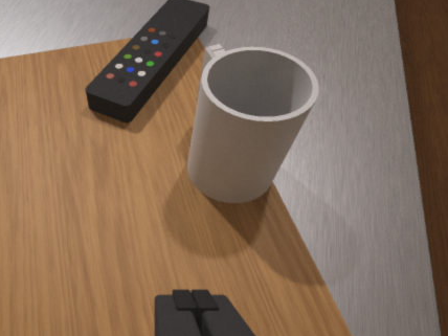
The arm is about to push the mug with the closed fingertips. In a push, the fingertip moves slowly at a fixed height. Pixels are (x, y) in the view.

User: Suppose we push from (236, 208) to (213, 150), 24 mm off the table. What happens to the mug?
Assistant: It slides, and turns clockwise by about 15° (seen from above).
